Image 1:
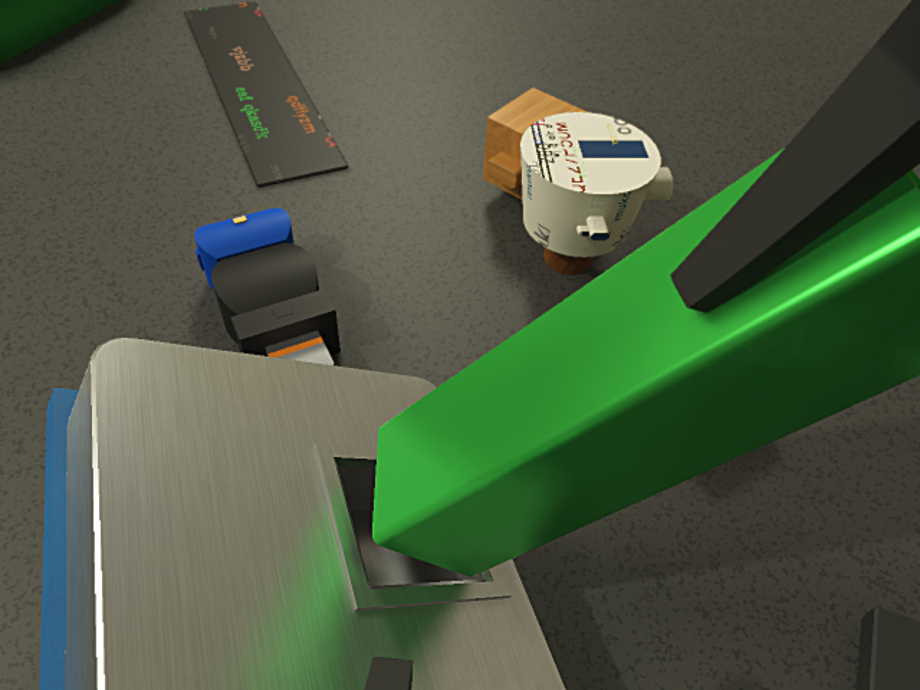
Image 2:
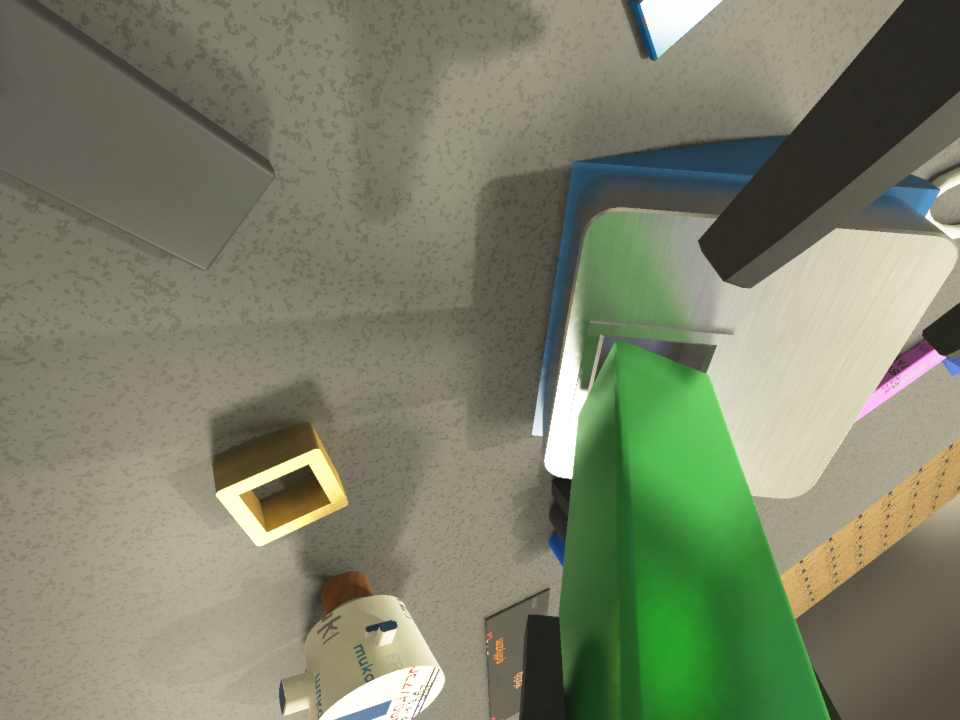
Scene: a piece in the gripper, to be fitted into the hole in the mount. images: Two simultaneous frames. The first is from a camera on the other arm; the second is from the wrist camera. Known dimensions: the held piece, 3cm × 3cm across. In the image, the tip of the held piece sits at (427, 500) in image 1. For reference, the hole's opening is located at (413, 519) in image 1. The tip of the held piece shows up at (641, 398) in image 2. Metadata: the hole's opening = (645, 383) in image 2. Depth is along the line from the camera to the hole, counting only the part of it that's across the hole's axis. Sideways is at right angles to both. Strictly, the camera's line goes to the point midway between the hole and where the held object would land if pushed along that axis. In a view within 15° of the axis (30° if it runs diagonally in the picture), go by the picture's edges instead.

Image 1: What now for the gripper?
Swing the piece's rear end 14° to the left, pivoting on its leading end. Roll it 14° anticlockwise, as seen from its rear end. Move the piece 2 mm toward the viewer. Then push it straight in.

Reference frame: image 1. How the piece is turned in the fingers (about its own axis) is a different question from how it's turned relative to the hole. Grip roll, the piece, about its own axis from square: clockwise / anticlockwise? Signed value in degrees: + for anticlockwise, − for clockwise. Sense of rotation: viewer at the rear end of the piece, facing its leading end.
-15
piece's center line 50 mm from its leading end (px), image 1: (593, 406)
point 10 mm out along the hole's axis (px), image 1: (434, 494)
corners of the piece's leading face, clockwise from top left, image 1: (378, 422), (472, 465), (476, 579), (371, 543)
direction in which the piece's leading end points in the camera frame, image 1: [-0.67, 0.48, 0.56]
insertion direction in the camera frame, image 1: [-0.51, 0.68, 0.53]
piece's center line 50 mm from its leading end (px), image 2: (652, 505)
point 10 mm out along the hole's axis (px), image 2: (650, 405)
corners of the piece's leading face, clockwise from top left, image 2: (616, 338), (713, 376), (665, 455), (575, 419)
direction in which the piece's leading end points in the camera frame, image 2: [0.20, -0.42, 0.89]
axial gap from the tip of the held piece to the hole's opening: 5 mm
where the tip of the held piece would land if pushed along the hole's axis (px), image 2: (639, 387)
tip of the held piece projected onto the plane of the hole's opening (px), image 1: (416, 512)
